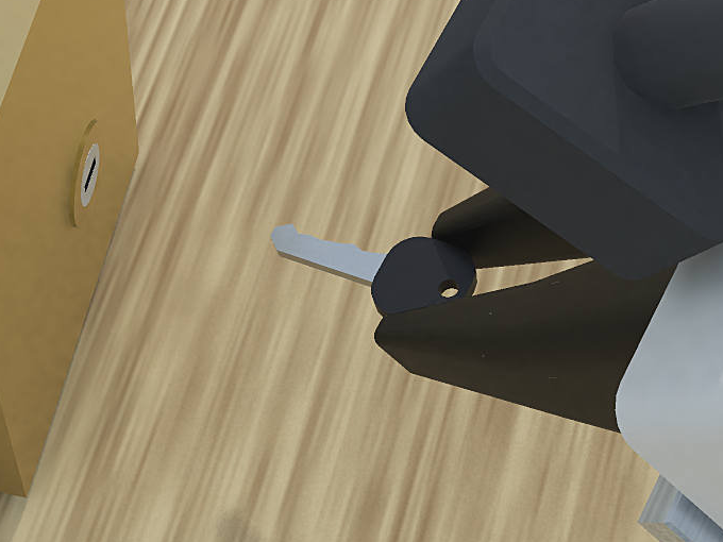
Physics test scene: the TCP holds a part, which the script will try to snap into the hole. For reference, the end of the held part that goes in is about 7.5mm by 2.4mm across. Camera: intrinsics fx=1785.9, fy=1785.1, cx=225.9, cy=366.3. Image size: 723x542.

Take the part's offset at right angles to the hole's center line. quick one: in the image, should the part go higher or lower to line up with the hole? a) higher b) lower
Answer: a

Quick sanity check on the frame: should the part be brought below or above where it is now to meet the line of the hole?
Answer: Above

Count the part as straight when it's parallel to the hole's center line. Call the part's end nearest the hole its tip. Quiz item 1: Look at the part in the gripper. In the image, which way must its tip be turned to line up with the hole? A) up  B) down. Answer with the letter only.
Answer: B

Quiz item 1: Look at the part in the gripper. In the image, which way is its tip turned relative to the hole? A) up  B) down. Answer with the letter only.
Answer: A

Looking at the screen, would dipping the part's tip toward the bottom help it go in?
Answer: Yes

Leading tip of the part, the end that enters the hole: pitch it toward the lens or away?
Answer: Toward the lens

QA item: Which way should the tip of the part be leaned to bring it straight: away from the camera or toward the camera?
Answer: The tip should be leaned 19.1° toward the camera.

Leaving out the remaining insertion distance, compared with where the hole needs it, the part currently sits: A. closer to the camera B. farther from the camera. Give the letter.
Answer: A

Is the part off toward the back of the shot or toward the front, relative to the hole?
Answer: Toward the front
